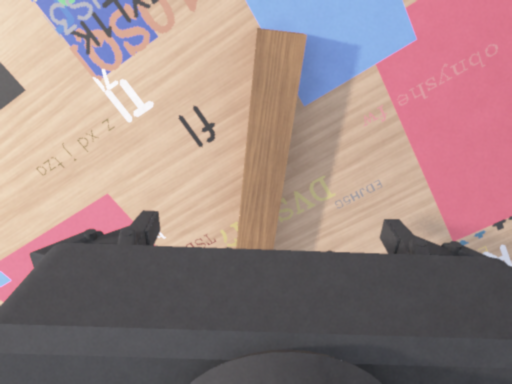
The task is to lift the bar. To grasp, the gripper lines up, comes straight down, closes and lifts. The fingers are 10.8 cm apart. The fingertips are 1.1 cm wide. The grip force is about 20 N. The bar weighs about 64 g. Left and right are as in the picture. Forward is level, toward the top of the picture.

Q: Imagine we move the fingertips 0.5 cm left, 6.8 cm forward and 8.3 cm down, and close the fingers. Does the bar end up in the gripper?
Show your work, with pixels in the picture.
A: Open fingertips: (172, 53) and (349, 60)
Their height above the table: 0.5 cm
Way in: clear.
The fingers overlap it by 1.4 cm from their tips.
Width at the pads: 2.7 cm
Once gripped, the pads press on it head-on.
Weight: about 64 g
Center of mass: (261, 186), 8.6 cm horizontally from the middle of where it's gripped
The pads can hold that.
Answer: Yes.
